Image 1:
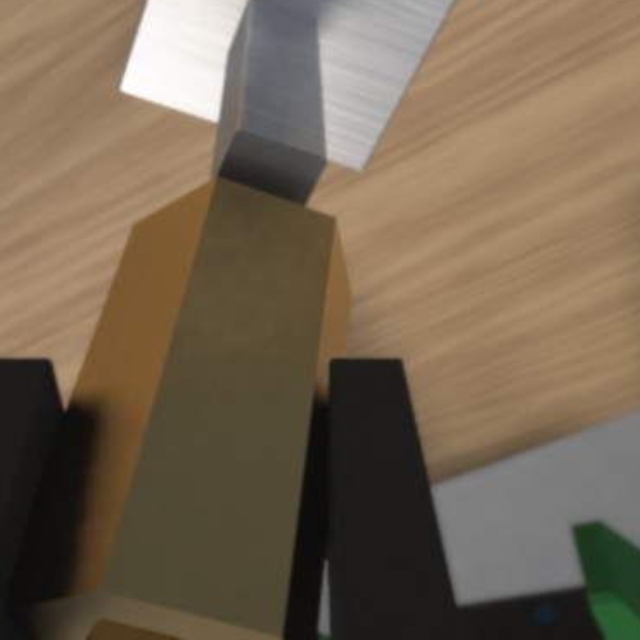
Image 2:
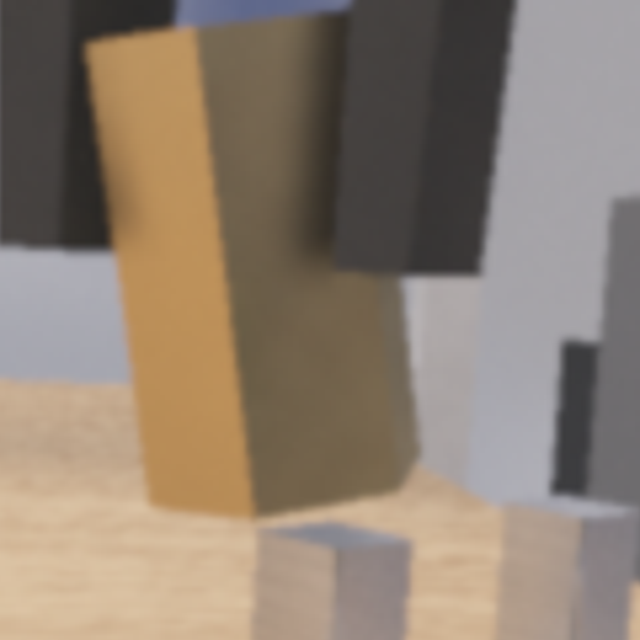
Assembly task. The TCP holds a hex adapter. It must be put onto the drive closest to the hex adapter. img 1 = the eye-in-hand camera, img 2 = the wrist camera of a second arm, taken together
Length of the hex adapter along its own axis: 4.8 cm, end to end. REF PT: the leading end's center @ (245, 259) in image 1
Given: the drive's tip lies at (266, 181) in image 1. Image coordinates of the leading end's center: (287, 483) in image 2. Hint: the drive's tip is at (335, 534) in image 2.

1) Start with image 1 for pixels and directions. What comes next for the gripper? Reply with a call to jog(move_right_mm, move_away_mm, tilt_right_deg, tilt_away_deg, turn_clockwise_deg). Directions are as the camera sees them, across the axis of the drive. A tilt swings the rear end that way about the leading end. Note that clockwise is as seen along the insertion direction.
jog(2.2, -8.3, 7, -9, 2)
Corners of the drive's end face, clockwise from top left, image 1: (236, 127), (329, 158), (293, 230), (205, 202)
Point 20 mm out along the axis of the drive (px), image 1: (262, 283)
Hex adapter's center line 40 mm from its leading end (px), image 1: (176, 567)
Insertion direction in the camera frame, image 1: [0.00, -0.60, 0.80]
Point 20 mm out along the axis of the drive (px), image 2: (347, 353)
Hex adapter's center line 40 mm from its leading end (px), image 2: (242, 103)
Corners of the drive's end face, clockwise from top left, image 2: (253, 529), (331, 520), (416, 539), (338, 549)
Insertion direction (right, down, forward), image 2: [-0.06, 0.99, 0.09]
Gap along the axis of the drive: 6.3 mm
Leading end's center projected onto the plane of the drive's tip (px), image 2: (284, 541)
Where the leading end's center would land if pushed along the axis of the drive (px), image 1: (247, 229)
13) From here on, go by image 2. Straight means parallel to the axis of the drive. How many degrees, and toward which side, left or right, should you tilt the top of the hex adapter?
10 degrees, right
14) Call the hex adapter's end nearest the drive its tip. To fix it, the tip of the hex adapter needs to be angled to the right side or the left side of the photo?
It needs to be angled to the left side.
